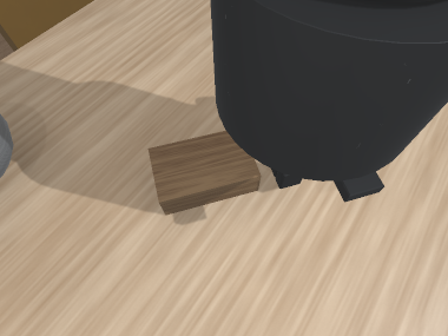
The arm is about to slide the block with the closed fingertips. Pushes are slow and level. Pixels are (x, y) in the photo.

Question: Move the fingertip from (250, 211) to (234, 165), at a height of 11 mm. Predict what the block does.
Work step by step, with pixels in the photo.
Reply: In the photo, it goes mostly up.
The center of mass is at (204, 170).
The push's line passes right of the center of mass.
Pushing up, right of the center of mass, turns it counterclockwise.
Answer: It slides, and turns counterclockwise by about 30° (seen from above).
